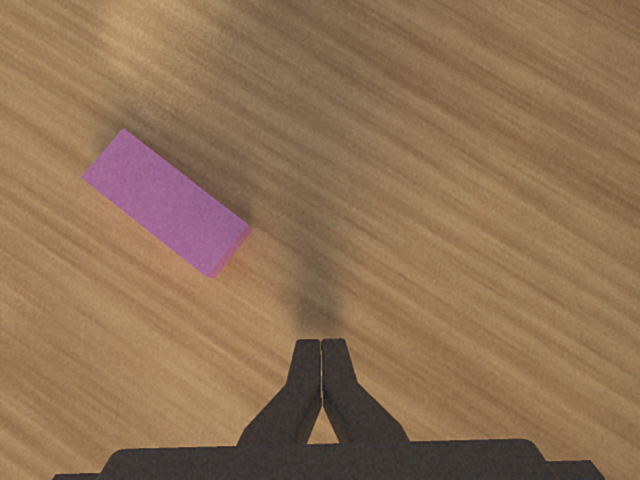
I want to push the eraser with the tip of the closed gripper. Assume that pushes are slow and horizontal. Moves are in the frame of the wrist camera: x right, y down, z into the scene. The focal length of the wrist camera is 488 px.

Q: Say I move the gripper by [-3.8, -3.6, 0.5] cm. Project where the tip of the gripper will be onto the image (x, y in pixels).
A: [213, 248]

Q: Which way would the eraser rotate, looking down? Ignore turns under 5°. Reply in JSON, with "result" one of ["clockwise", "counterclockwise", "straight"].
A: {"result": "straight"}

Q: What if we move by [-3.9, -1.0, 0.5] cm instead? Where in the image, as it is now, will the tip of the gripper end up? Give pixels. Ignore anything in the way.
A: [210, 320]

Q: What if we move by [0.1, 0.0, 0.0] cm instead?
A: [324, 351]
